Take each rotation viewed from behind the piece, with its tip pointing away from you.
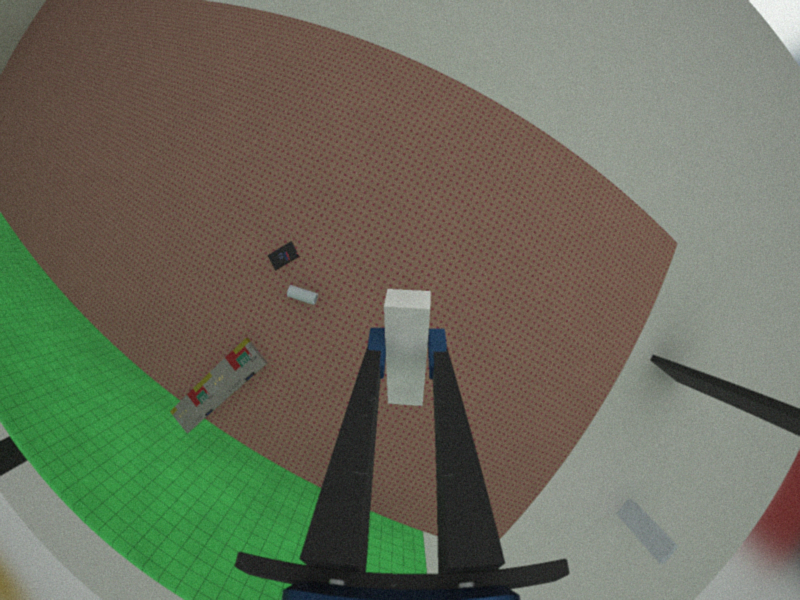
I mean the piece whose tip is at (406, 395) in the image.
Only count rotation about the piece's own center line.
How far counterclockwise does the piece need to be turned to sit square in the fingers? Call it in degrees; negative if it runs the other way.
+4
